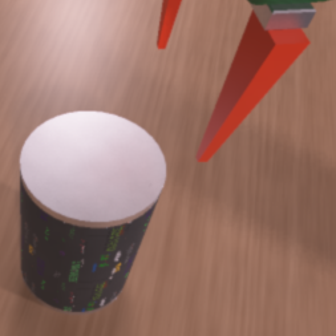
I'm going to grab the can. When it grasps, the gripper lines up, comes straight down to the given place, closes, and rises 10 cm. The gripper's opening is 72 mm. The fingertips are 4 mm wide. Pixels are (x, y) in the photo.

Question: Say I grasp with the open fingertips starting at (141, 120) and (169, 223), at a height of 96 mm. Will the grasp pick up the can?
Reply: No.
